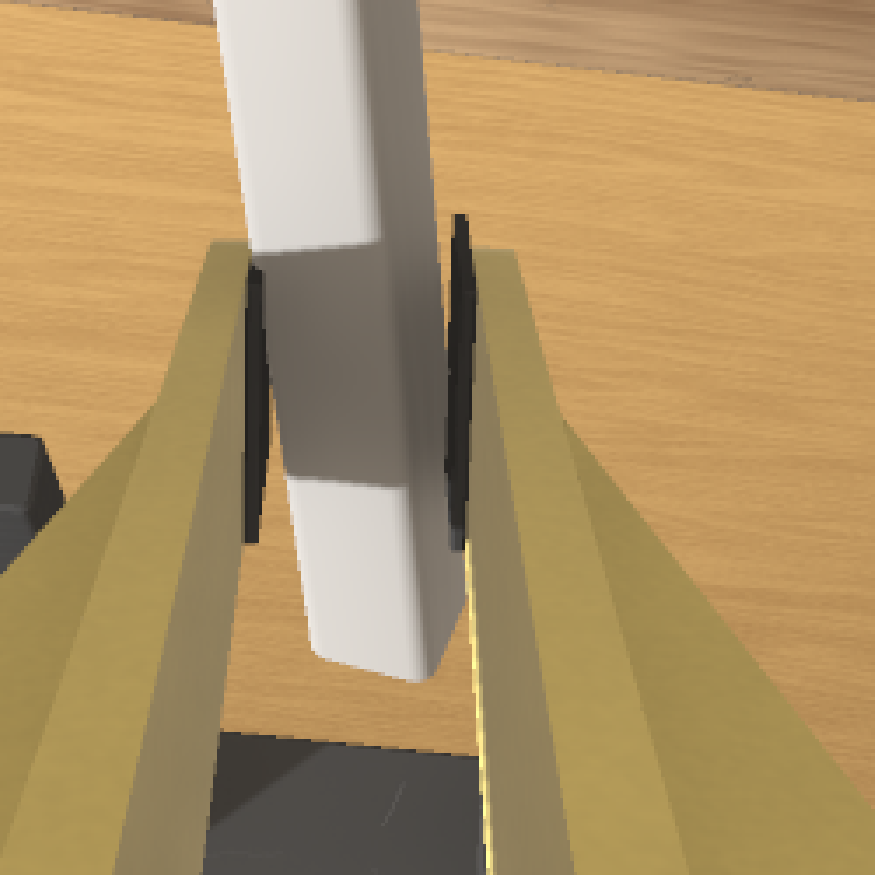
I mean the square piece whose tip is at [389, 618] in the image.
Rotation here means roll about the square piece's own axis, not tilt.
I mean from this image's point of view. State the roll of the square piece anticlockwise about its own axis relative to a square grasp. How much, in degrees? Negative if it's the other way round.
-20
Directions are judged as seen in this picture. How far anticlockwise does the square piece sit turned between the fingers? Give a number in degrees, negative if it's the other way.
-20
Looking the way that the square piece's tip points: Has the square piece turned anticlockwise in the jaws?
no
